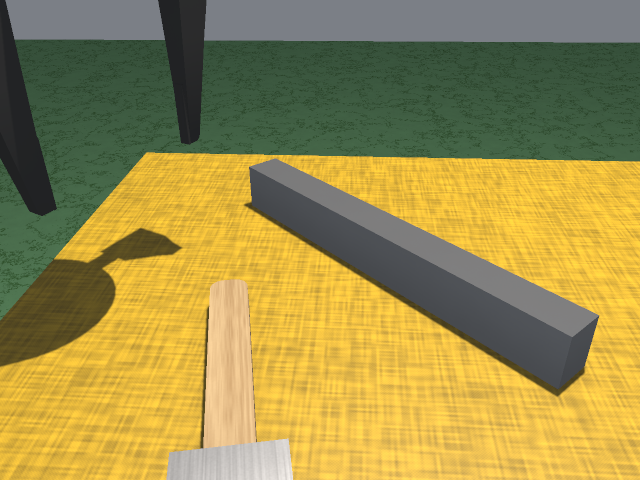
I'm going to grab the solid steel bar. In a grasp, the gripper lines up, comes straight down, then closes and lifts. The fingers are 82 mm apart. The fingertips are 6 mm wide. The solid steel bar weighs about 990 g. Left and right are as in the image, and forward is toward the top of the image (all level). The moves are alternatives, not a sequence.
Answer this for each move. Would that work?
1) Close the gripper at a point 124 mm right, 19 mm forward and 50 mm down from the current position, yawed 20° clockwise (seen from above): Yes
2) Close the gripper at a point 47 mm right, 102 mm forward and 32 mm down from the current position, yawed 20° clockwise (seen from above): No
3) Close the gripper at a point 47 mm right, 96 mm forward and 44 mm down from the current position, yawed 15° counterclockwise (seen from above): No
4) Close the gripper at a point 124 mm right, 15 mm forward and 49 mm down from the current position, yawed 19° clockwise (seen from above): Yes
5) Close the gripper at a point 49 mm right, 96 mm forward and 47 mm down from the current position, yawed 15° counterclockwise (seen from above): No
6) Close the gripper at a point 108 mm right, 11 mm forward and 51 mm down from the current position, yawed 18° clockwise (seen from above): Yes
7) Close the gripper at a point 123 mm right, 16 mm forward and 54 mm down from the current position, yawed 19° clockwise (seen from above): Yes
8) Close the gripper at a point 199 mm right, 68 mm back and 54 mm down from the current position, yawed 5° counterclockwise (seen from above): No
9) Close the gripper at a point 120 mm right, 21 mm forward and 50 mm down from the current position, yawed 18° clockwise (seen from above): Yes
